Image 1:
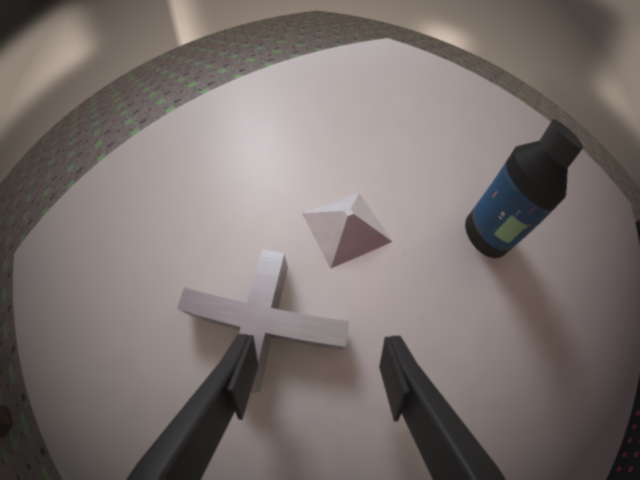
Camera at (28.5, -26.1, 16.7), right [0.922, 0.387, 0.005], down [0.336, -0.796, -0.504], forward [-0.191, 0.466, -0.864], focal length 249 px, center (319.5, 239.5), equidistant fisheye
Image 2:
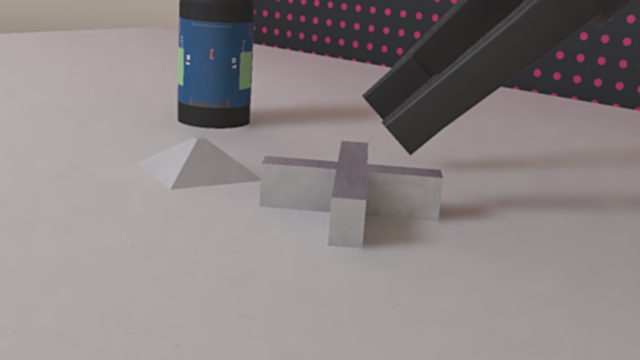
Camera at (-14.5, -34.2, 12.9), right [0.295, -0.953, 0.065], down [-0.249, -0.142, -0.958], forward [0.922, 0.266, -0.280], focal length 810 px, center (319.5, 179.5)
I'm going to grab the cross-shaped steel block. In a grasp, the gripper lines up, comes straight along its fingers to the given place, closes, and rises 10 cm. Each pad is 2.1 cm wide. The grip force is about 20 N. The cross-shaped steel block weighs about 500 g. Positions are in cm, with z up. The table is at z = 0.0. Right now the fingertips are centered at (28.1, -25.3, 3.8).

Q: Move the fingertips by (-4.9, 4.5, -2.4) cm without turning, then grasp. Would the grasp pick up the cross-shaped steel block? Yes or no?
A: Yes
